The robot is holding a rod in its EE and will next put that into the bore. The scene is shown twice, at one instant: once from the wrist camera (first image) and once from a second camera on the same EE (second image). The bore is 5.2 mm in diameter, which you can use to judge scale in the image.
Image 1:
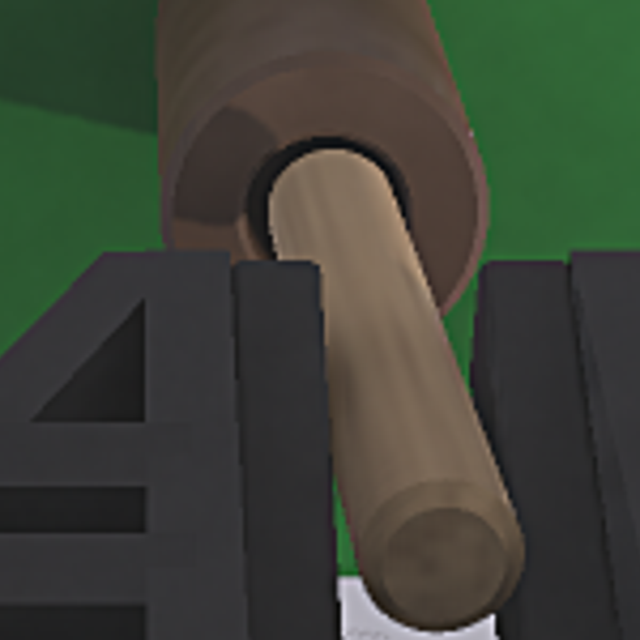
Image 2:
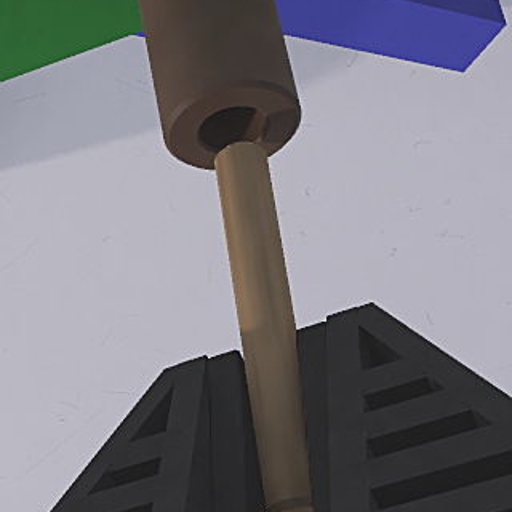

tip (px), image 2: [239, 153]
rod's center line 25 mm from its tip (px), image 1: [421, 493]
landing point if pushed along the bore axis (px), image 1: [327, 191]
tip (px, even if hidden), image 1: [329, 205]
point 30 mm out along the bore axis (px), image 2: [309, 490]
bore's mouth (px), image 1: [324, 216]

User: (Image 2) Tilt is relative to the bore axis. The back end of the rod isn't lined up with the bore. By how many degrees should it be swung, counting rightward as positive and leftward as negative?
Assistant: +2°

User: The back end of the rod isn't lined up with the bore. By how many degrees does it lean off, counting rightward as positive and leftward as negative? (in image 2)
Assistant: -2°
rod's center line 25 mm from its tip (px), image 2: [287, 451]
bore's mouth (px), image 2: [233, 130]

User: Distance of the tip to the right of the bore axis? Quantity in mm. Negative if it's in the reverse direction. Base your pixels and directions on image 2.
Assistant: 0.1

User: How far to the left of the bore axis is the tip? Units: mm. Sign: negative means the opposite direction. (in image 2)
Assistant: -0.1
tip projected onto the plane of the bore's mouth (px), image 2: [236, 136]

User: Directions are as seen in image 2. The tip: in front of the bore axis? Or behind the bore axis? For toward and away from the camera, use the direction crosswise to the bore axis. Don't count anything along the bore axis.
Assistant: behind

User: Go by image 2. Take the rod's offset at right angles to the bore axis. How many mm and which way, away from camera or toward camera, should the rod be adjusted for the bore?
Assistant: 0.8 mm toward the camera.
